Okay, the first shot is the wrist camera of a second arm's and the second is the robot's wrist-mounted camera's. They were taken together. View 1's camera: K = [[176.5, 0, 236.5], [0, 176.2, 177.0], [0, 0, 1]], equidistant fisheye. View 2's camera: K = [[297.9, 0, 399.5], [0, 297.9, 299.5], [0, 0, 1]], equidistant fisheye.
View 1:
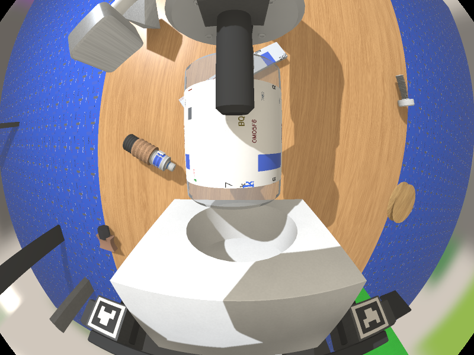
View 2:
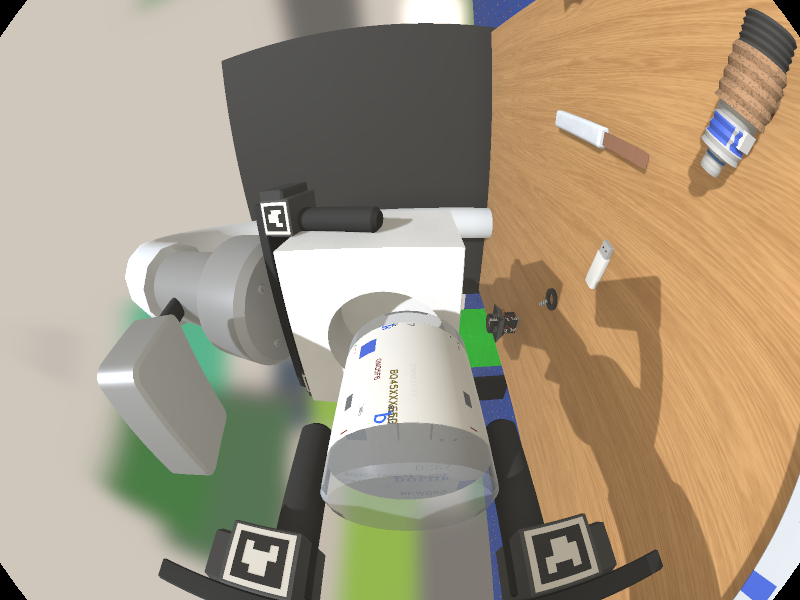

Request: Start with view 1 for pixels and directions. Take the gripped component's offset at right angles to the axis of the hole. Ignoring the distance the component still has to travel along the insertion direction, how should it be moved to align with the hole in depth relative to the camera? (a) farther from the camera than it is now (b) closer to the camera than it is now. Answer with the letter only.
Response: b
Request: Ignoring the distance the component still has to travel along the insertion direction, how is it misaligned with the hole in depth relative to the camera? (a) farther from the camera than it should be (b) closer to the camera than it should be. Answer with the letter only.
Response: a
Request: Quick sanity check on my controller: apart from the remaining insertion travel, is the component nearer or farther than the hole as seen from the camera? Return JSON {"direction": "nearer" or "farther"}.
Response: {"direction": "farther"}
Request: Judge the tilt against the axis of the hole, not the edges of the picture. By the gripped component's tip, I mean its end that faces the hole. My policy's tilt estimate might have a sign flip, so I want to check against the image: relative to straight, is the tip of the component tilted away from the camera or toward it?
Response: The tip is tilted toward the camera.
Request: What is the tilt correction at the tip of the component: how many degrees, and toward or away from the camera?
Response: 3° away from the camera
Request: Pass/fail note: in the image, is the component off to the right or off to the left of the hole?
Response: Off to the left
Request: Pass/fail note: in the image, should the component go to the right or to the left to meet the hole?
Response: To the right
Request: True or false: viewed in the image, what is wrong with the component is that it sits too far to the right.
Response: False
